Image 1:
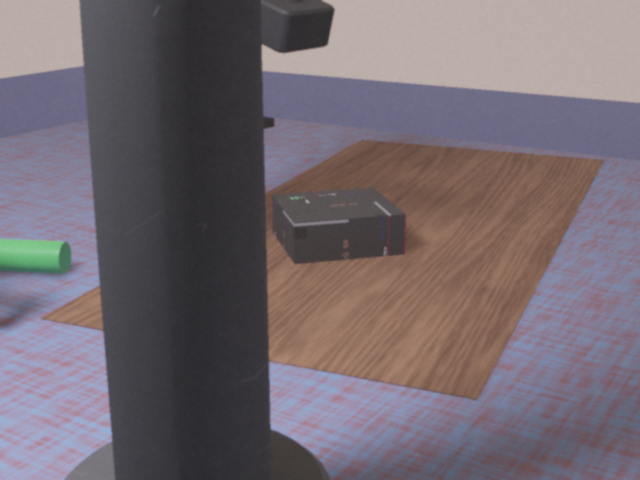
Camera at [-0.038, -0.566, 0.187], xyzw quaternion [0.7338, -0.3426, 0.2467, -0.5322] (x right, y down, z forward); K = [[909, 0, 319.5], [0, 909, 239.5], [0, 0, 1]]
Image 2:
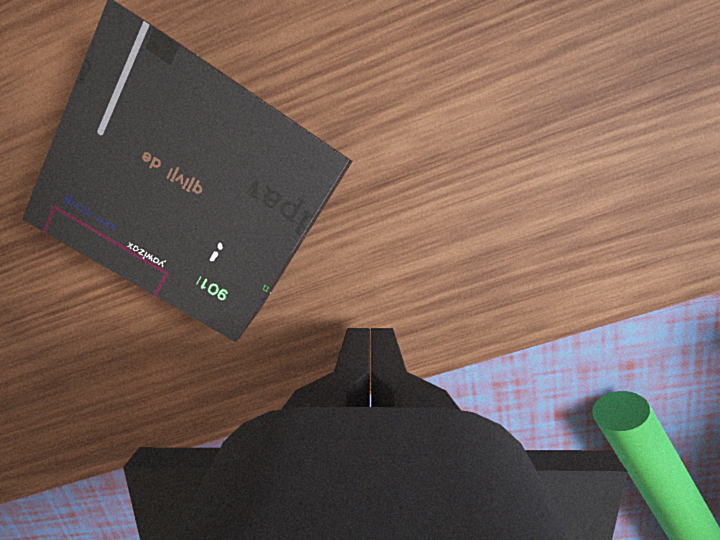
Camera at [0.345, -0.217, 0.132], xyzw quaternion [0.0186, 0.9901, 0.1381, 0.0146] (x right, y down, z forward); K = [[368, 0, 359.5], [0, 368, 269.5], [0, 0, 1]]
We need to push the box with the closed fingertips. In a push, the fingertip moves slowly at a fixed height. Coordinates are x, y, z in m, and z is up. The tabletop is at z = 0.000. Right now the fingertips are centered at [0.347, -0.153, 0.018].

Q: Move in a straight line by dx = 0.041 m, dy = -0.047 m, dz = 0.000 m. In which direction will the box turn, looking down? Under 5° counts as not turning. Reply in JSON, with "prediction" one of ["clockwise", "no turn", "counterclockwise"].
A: {"prediction": "no turn"}

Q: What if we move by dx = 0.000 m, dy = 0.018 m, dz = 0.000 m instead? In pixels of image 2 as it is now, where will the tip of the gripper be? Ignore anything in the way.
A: [371, 402]

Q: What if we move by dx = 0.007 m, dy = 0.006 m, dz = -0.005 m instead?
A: [352, 366]

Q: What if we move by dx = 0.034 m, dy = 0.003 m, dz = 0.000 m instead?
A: [273, 368]

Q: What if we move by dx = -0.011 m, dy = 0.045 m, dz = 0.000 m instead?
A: [404, 464]
